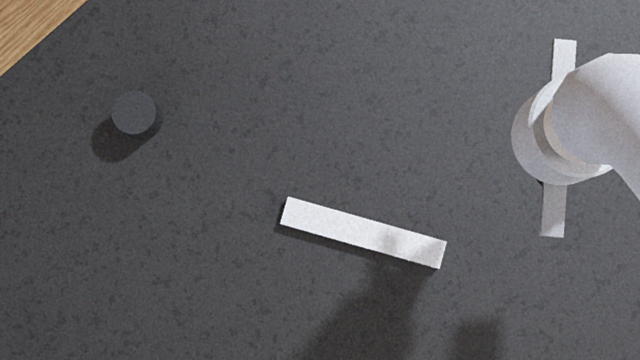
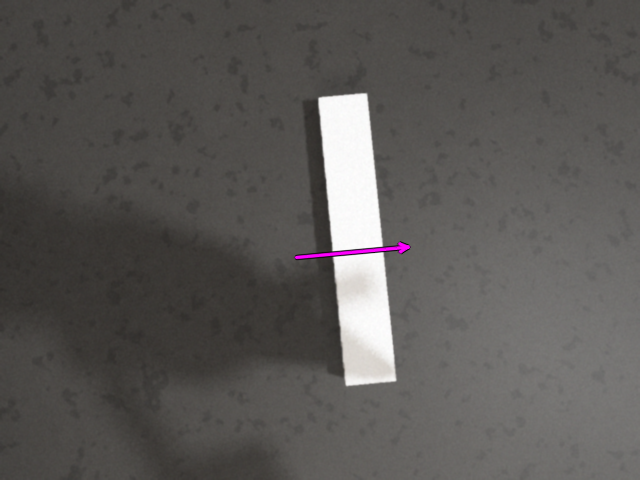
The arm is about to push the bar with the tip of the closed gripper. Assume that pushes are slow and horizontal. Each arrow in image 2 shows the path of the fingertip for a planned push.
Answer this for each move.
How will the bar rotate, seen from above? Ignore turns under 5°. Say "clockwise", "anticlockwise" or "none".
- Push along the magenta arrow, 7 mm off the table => anticlockwise
